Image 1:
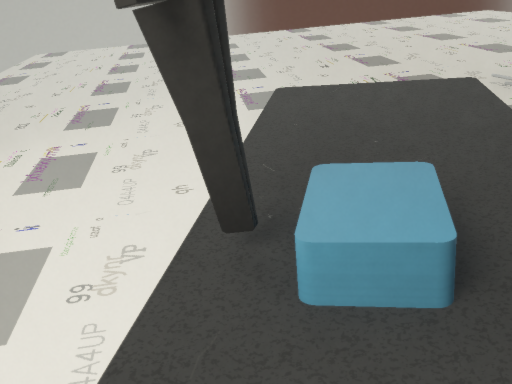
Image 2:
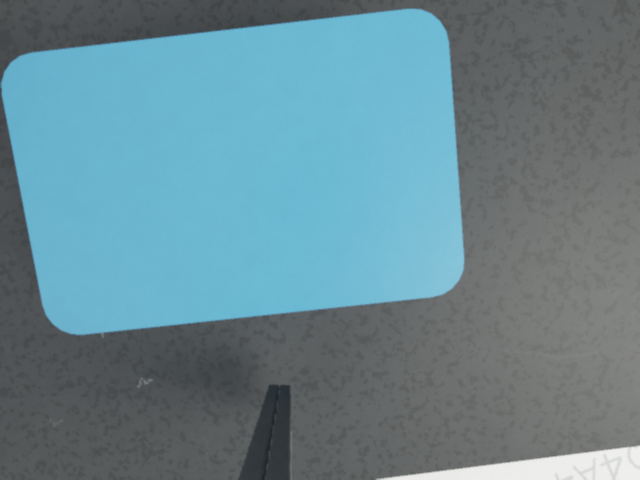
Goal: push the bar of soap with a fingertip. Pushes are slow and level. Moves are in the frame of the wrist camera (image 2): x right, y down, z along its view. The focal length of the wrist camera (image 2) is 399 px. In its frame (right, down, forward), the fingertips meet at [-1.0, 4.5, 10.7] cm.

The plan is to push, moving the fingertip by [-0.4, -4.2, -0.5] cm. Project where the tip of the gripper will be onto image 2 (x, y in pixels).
[261, 251]

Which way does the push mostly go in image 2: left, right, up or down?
up

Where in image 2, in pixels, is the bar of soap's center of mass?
[249, 181]

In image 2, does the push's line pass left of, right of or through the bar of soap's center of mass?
Through it

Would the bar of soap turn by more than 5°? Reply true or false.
false

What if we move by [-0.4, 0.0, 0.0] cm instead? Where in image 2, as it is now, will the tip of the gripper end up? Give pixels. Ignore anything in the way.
[265, 408]

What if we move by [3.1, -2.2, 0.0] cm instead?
[395, 324]
